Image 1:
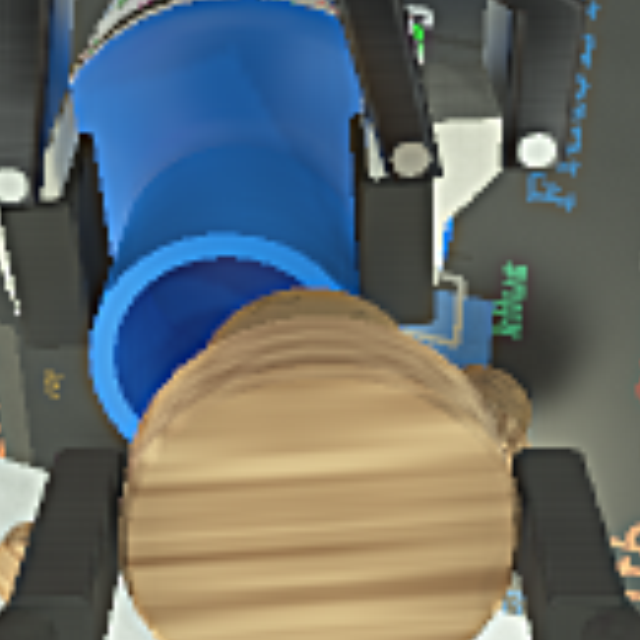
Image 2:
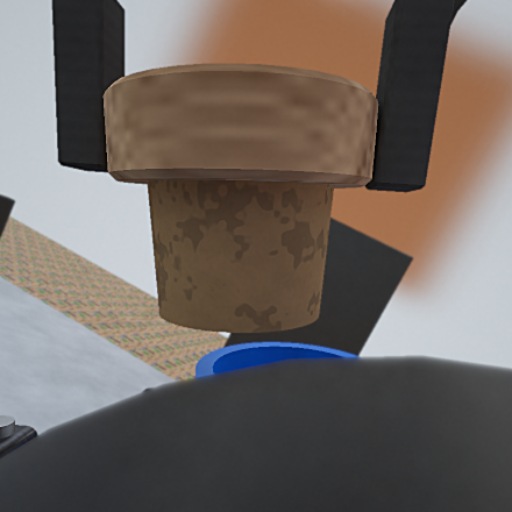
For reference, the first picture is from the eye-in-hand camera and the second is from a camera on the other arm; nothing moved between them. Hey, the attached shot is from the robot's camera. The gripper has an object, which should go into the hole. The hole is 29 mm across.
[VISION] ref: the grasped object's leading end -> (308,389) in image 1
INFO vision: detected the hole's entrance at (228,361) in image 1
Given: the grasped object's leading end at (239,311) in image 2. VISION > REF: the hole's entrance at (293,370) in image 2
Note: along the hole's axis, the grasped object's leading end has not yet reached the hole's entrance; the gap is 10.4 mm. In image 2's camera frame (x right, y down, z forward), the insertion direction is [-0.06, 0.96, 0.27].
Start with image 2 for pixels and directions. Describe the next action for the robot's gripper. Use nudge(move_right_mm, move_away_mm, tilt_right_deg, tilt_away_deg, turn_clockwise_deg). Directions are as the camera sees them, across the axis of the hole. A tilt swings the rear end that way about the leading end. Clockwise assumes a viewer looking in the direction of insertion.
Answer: nudge(10.2, 1.3, 2, 1, 0)
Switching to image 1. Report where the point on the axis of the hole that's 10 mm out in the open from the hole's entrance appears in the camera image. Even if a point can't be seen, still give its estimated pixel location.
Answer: (224,400)
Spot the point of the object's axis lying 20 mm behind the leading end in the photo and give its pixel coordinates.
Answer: (315,480)
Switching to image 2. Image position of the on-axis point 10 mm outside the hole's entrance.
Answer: (298,316)
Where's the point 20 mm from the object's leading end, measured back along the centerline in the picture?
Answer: (240,187)
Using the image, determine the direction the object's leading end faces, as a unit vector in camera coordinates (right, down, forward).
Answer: [-0.02, 0.96, 0.28]
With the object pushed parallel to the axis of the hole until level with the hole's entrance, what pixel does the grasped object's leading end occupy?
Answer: (236,368)
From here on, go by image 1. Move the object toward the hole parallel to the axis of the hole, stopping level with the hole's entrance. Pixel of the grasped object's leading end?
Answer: (308,349)
